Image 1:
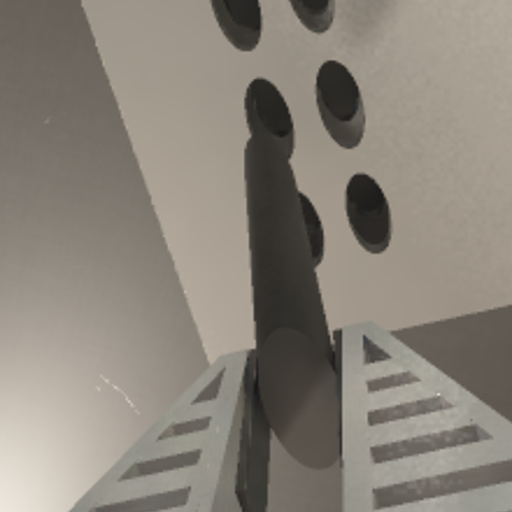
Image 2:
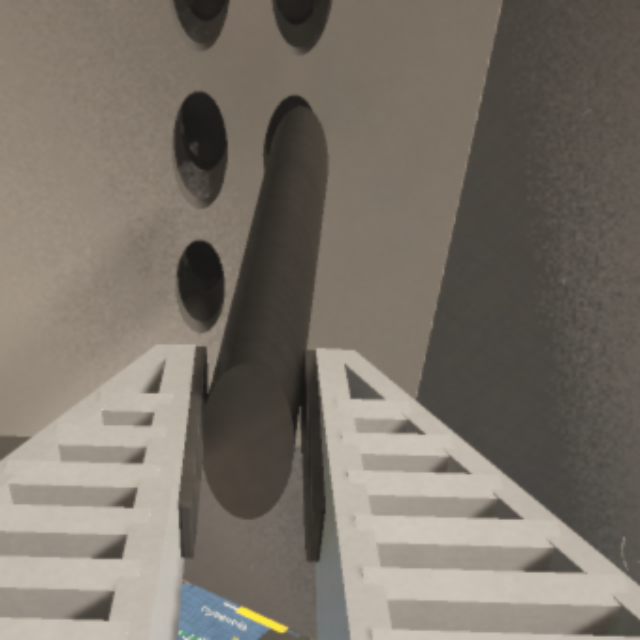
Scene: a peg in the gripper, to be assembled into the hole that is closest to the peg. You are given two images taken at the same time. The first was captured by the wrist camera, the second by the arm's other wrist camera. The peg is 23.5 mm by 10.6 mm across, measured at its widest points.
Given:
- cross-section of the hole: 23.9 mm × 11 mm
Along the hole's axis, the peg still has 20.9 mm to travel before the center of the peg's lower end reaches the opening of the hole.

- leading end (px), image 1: (271, 180)
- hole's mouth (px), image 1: (269, 122)
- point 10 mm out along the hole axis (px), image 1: (268, 138)
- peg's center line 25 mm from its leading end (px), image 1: (278, 233)
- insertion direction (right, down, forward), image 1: [0.00, -0.30, 0.95]
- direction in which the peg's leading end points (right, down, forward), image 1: [-0.10, -0.27, 0.96]
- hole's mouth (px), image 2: (290, 156)
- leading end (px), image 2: (297, 174)
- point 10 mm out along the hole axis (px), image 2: (291, 178)
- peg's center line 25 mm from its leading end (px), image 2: (284, 244)
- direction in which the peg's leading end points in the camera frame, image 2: [0.12, -0.67, 0.73]
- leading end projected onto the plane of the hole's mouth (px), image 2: (295, 127)
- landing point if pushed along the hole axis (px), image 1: (274, 143)
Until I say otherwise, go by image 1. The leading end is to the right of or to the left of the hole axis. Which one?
right
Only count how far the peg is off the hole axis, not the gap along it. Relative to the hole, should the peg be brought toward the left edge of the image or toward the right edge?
It should be brought toward the left edge.
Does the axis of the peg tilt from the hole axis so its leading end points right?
no
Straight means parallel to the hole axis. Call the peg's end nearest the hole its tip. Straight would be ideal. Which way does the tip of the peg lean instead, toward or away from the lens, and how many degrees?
Away from the lens, 2°
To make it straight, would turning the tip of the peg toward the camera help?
Yes
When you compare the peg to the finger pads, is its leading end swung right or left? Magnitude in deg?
6° left
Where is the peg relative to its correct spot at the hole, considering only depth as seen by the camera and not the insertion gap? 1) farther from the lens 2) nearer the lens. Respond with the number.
1
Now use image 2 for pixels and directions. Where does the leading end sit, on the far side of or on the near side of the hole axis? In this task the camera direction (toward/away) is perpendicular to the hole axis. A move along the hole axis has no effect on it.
near side
